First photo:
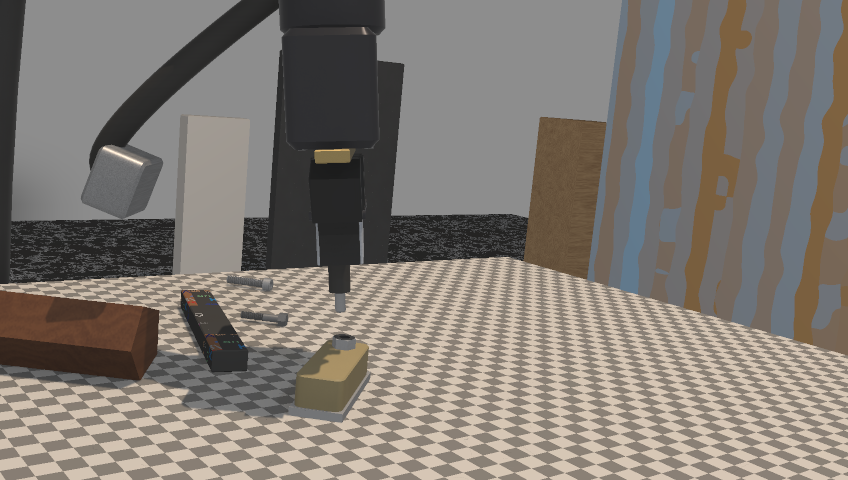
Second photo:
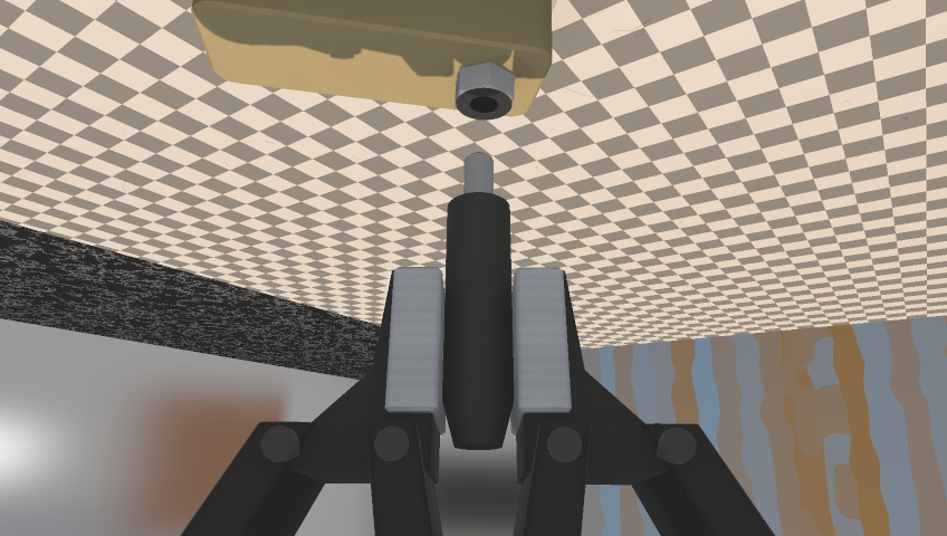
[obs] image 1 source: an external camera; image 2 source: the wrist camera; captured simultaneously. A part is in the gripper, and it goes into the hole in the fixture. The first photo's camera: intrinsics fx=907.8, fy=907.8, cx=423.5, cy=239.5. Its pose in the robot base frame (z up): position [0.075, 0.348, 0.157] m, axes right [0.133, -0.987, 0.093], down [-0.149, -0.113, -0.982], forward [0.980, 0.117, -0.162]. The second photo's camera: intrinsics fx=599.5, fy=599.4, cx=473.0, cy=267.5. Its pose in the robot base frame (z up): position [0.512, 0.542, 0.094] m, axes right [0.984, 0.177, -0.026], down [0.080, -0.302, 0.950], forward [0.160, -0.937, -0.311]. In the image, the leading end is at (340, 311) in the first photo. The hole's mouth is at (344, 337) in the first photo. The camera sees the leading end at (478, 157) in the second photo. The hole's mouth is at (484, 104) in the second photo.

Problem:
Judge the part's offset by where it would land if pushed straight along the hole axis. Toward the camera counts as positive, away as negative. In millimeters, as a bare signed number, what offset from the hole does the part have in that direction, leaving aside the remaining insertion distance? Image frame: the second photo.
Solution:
3
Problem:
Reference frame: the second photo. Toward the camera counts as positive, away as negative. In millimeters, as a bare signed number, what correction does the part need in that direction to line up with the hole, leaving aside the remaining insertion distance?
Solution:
-3
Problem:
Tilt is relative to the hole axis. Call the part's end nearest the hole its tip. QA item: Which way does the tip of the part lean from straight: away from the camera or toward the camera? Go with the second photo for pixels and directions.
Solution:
The tip leans 7° away from the camera.
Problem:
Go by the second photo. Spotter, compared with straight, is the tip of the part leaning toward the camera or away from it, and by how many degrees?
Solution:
Away from the camera, 7°
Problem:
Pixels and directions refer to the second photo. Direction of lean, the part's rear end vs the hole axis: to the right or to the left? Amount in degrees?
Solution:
1° right
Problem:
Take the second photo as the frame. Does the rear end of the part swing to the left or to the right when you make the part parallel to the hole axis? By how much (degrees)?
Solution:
1° left
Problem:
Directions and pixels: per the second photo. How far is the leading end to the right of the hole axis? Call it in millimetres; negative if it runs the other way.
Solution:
-1
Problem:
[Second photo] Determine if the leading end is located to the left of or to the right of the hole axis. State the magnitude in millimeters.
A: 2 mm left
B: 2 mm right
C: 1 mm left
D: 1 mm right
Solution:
C
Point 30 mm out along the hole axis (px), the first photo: (349, 281)
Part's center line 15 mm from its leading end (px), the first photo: (339, 283)
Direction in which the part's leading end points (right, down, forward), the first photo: [0.02, 0.99, 0.15]
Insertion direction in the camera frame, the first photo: [-0.09, 0.98, 0.16]
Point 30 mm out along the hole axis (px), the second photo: (480, 245)
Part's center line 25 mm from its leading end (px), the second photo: (478, 279)
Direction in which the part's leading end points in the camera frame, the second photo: [0.01, -0.91, 0.42]
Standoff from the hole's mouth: 14 mm
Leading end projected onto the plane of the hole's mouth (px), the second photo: (480, 95)
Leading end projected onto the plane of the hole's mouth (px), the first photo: (338, 337)
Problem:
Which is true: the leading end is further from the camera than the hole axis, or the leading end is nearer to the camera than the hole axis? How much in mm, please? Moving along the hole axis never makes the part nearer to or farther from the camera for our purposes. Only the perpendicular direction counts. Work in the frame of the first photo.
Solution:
1 mm nearer
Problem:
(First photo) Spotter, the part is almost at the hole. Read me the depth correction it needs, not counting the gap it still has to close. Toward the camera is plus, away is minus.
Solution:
-1 mm
